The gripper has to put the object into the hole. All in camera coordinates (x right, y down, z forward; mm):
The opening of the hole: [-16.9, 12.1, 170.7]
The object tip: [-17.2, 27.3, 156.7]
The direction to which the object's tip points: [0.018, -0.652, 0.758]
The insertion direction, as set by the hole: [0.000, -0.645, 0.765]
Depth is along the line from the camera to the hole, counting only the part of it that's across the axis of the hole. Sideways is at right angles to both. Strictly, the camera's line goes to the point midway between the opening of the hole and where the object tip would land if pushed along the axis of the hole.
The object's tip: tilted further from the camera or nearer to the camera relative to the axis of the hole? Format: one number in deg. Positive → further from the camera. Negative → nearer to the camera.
-0.7

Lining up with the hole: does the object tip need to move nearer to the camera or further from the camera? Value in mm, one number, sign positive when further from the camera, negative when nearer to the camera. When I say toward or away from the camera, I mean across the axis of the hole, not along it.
-3

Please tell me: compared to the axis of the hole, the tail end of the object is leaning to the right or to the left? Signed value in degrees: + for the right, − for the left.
-0.9
